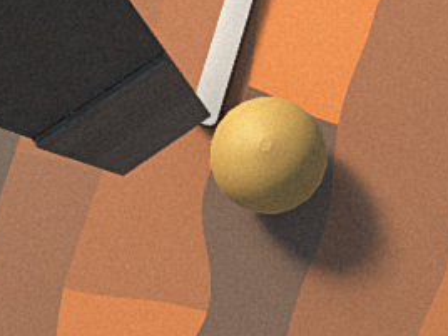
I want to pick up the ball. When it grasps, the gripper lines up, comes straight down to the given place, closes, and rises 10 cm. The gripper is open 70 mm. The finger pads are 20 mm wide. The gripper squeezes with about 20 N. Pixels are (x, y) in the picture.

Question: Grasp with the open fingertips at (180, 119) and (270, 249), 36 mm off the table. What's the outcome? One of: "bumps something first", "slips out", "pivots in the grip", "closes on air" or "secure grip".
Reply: slips out
